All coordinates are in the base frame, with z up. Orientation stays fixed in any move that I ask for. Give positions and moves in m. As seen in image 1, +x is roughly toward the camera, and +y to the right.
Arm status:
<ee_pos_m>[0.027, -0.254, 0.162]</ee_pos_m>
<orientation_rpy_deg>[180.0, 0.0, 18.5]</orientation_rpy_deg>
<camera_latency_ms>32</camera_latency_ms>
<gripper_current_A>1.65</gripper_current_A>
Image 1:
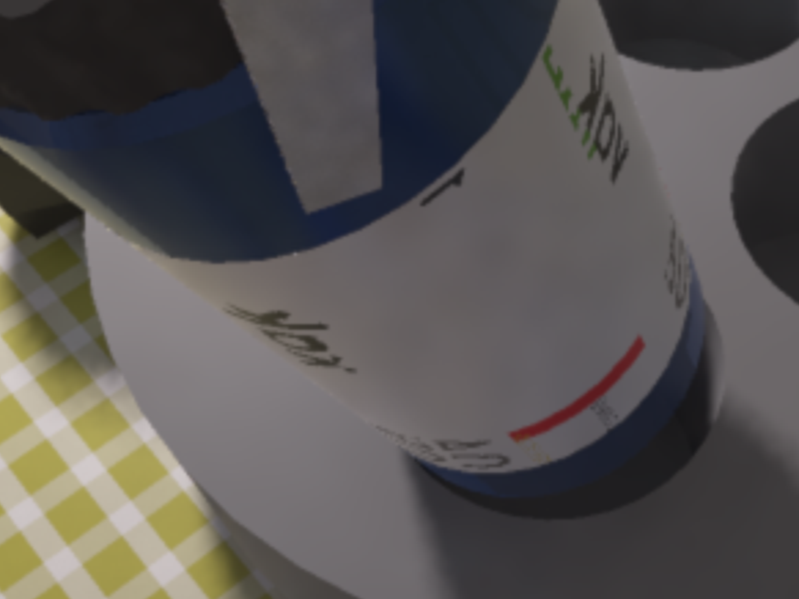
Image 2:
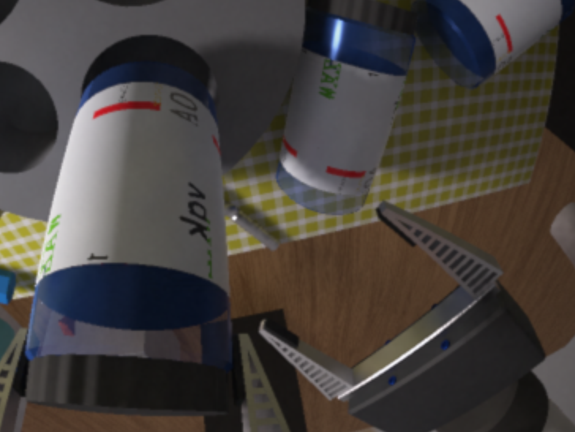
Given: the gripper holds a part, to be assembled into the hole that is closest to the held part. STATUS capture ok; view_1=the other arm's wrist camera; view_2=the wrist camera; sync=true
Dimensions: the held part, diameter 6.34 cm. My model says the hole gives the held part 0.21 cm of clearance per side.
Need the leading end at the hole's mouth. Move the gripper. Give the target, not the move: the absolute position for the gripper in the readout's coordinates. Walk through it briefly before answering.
Now at [0.027, -0.254, 0.162]
Move by [-0.001, 0.003, -0.011]
x: 0.027 - 0.001 = 0.026
y: -0.254 + 0.003 = -0.251
z: 0.162 - 0.011 = 0.151
Answer: [0.026, -0.251, 0.151]
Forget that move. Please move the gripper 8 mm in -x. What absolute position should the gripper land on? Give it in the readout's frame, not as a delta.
[0.019, -0.254, 0.162]
